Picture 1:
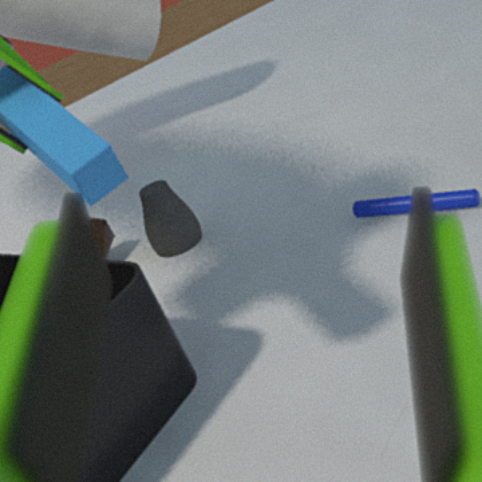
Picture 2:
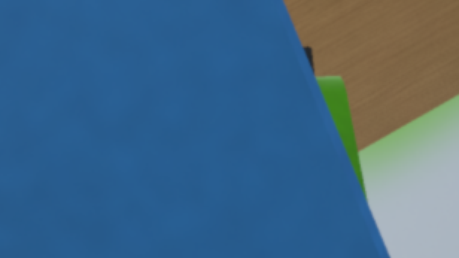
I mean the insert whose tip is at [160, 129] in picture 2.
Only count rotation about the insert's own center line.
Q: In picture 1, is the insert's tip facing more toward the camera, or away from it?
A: toward
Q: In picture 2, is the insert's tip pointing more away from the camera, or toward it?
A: away
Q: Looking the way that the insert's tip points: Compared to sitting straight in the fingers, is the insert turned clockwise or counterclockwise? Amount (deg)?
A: counterclockwise, 22°
